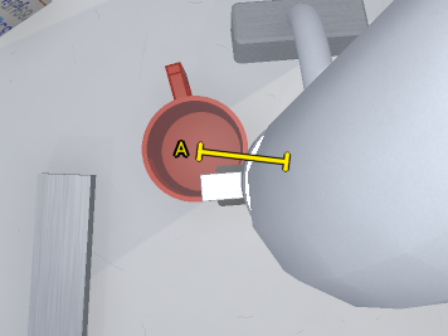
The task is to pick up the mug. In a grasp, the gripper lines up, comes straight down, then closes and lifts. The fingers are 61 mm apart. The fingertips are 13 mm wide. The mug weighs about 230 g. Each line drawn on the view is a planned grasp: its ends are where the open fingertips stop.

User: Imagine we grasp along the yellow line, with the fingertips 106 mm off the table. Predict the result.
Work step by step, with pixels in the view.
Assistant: Open fingertips: [199, 151] and [286, 161]
Way in: clear.
Between the pads: nothing. They close 4 mm short of it.
Answer: The fingers miss it, and close on air.
